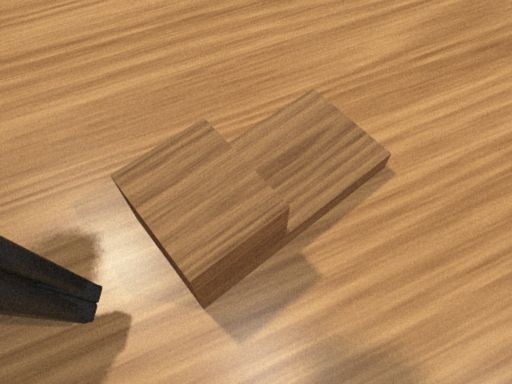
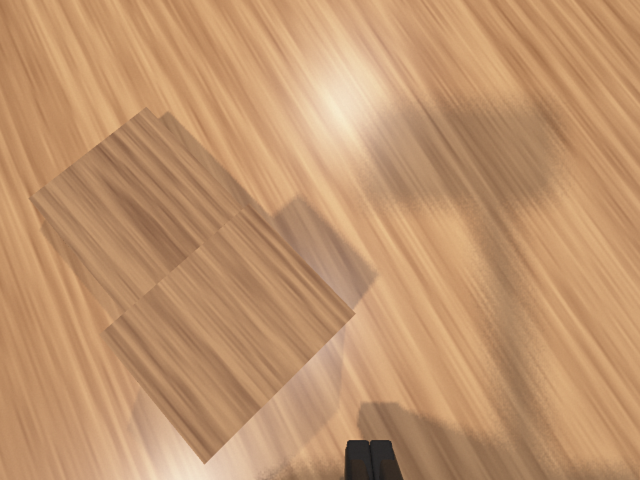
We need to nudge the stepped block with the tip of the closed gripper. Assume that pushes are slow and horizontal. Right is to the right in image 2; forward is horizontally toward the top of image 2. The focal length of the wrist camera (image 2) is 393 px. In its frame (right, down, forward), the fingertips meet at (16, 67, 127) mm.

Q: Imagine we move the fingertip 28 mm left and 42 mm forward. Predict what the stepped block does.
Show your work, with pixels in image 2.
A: The push goes from (368, 448) to (285, 317).
In image 2, it goes mostly up.
The center of mass is at (209, 286).
The push's line passes right of the center of mass.
Pushing up, right of the center of mass, turns it counterclockwise.
Answer: It slides, and turns counterclockwise by about 5° (seen from above).

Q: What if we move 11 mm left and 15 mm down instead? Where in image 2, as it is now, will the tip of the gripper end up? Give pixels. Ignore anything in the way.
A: (332, 436)

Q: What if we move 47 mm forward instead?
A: (364, 301)

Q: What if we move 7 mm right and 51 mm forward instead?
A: (383, 291)
